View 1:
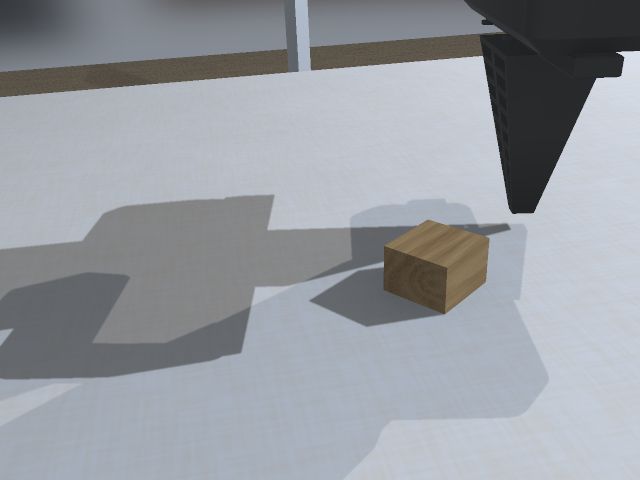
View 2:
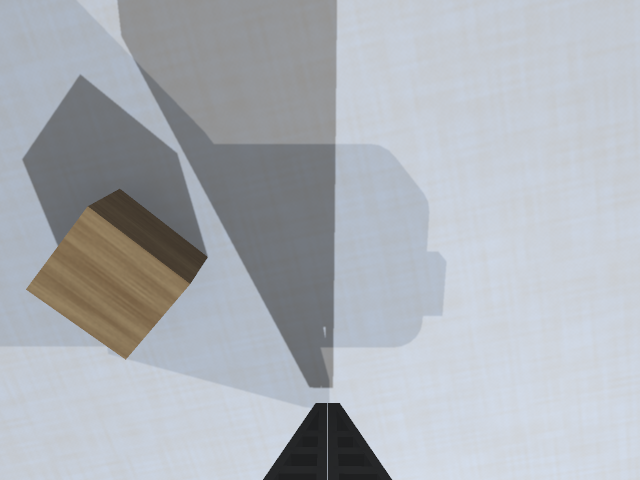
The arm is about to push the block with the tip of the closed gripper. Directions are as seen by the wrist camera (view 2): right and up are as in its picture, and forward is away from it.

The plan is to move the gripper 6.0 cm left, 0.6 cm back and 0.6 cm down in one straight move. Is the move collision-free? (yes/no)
yes

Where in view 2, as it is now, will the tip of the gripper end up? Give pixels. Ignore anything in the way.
(85, 449)

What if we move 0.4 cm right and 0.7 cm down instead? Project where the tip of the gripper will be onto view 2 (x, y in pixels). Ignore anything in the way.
(342, 442)

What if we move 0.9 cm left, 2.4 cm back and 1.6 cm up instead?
(286, 380)
